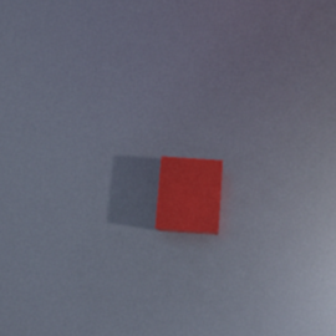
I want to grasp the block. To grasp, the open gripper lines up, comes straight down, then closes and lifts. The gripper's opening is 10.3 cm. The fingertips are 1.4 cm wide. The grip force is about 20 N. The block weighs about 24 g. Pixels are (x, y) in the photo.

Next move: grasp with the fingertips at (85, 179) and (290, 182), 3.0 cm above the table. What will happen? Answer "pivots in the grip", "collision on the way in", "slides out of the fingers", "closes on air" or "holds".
closes on air
